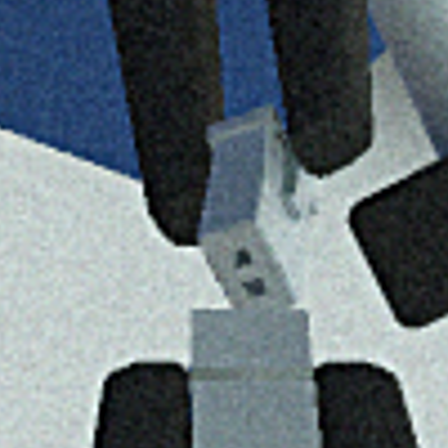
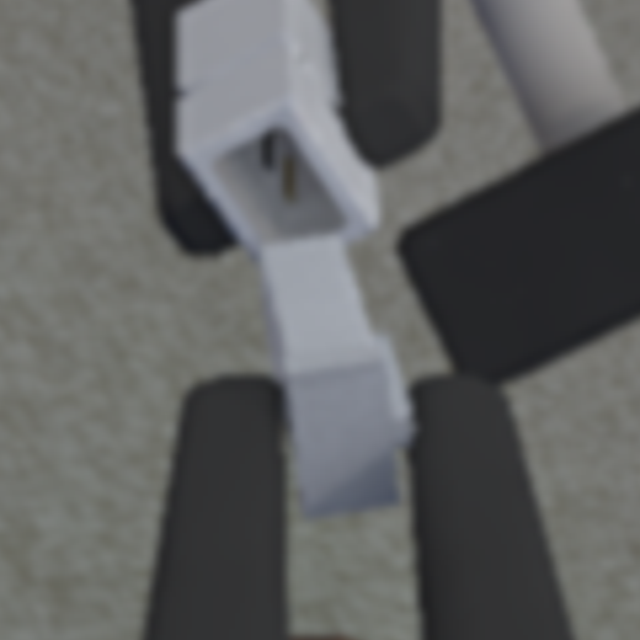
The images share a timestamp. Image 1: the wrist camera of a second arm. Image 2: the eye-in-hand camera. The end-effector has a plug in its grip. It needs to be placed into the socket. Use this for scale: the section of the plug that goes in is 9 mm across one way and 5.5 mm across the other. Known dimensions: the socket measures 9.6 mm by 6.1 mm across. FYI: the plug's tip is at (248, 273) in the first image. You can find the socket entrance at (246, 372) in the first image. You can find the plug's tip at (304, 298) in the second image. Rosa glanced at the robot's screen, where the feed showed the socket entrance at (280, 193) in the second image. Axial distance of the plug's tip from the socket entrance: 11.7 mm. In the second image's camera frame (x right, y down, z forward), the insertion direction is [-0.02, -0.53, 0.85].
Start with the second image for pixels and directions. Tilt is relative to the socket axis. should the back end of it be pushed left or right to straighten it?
left

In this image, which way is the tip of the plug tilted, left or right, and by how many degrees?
Left, 6 degrees

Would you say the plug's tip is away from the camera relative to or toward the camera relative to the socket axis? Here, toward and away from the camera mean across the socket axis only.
Away

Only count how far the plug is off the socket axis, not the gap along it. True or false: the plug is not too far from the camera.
False

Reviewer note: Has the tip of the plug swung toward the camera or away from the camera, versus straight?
The tip has swung 3° away from the camera.

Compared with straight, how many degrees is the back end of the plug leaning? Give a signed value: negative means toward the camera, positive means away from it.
-3°

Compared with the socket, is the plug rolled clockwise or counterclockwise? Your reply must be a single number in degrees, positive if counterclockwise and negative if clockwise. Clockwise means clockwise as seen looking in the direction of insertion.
-25

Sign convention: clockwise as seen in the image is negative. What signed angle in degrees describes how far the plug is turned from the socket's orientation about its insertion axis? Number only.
-25
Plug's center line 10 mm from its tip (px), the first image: (257, 211)
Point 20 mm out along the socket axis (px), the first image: (239, 239)
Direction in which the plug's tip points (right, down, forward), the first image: [-0.11, 0.57, -0.81]
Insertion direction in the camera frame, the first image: [0.00, 0.58, -0.82]
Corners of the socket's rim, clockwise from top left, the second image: (206, 161), (283, 121), (353, 224), (277, 263)
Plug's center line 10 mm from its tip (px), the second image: (325, 374)
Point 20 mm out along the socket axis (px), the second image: (289, 350)
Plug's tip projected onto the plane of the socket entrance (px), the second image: (298, 209)
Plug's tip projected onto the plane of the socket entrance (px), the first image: (252, 354)

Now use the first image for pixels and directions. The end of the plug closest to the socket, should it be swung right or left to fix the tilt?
It should be swung right.

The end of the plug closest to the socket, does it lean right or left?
It leans left.
